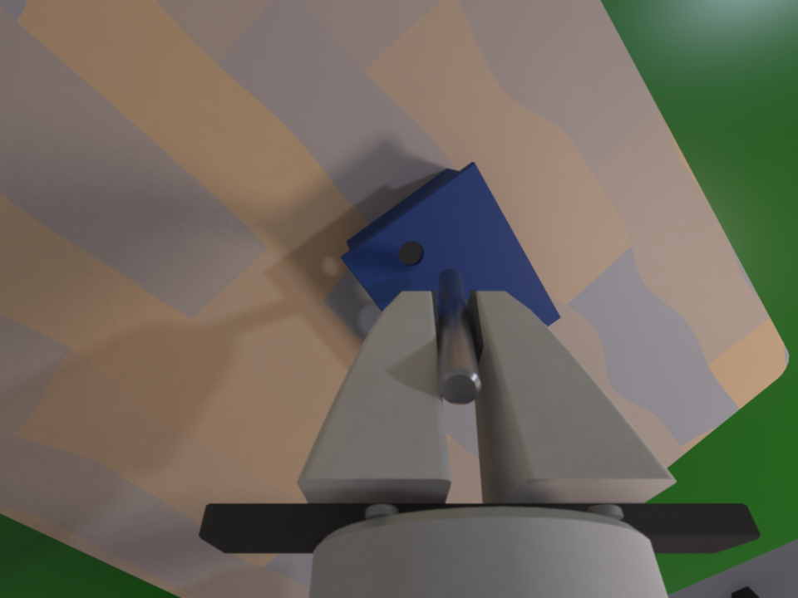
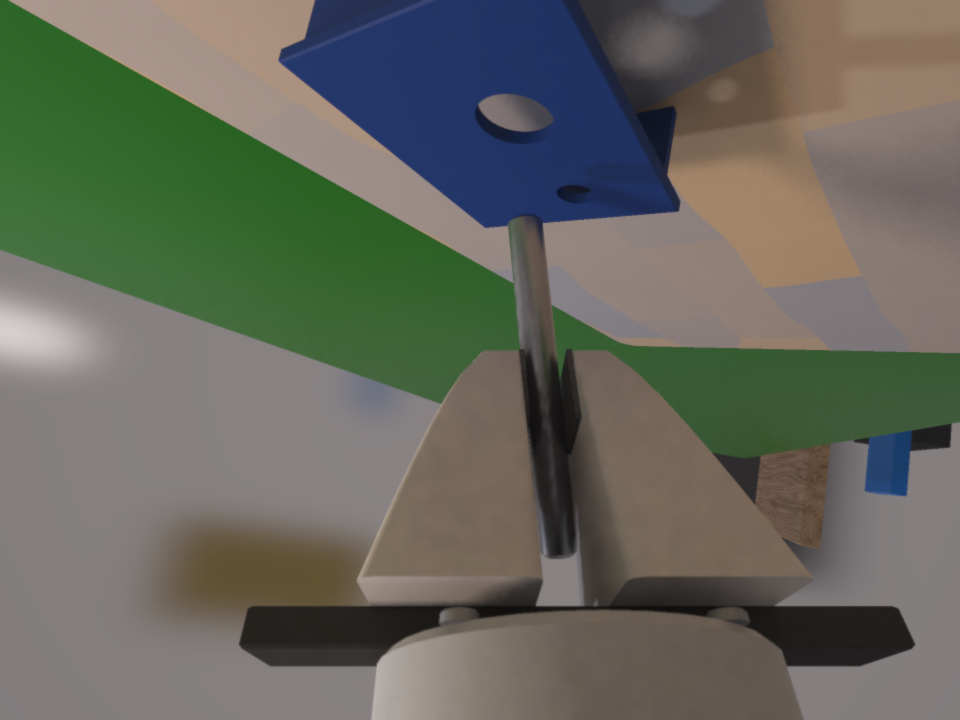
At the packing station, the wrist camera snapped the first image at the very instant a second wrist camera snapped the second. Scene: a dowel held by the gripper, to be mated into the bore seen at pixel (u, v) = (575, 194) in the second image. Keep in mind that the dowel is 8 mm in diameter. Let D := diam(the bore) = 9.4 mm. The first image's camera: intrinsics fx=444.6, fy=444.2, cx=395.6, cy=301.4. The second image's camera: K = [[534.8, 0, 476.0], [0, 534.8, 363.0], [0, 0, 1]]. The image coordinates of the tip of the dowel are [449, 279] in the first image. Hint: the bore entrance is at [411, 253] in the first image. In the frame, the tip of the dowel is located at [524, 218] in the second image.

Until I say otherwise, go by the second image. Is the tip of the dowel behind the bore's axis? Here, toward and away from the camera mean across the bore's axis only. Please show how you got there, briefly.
The second image: tip at [524, 218], bore at [575, 194]
The first image: tip at [449, 279], bore at [411, 253]
Let g be the gap along the axis, d the offset away from the second image's camera, and s the offset to the right in the second image
s ≈ -10.8 mm
In the second image it looks 6.7 mm out along the axis: 0.89 g + 0.45 d + 0.02 s = 6.7
In the first image it looks 15.4 mm out along the axis: 0.33 g - 0.74 d - 0.58 s = 15.4
Solving: g = 11.4 mm, d = -7.2 mm
Final answer: no

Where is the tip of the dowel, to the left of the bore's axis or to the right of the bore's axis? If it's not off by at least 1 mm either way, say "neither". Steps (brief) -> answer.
Tip at [524, 218], bore at [575, 194]
Gap along the axis ≈ 11.5 mm
Pushed straight in, it lands at [533, 172]
Its miss has a component of 45.4 px to the left
Scale that way ≈ 4.22 px/mm
Offset = 45.4 / 4.22 = 10.8 mm
Final answer: left

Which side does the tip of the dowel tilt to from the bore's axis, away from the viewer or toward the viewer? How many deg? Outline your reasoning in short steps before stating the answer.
If it were straight, the dowel would be seen about 66° from end-on
It's seen about 69° from end-on
Its back end leans 69 - 66 = 3° away from the viewer, so its tip points toward the viewer
Final answer: toward, 3°

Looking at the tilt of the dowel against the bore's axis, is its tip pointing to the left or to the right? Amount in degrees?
left, 16°
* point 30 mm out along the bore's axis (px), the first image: [433, 278]
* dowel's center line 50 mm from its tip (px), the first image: [455, 336]
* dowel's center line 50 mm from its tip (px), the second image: [547, 438]
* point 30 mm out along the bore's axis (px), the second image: [554, 312]
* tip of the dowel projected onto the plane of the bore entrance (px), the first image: [440, 269]

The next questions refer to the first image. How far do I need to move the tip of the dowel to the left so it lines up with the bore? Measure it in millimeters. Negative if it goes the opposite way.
11.1

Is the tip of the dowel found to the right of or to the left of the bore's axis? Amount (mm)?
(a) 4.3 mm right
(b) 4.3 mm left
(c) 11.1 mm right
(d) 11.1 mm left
c

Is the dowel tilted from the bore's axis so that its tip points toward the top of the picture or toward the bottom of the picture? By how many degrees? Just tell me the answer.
down, 2°

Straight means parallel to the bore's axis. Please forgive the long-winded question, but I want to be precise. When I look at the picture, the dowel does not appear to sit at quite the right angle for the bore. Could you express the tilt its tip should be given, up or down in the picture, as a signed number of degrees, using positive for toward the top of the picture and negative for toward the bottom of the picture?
+2°
